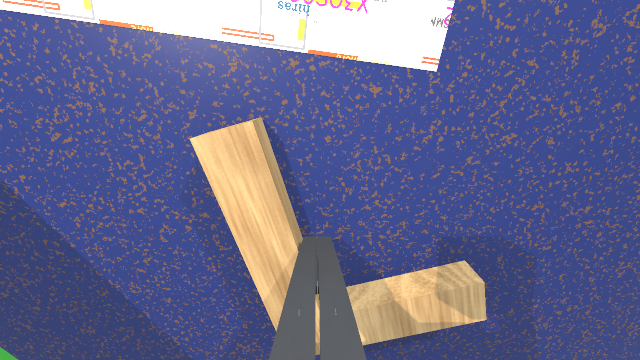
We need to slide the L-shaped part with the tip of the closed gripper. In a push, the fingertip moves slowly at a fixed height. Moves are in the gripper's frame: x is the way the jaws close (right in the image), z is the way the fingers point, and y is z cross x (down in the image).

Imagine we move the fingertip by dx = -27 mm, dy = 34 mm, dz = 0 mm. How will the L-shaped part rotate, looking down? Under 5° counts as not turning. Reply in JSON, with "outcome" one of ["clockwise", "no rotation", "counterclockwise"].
{"outcome": "counterclockwise"}
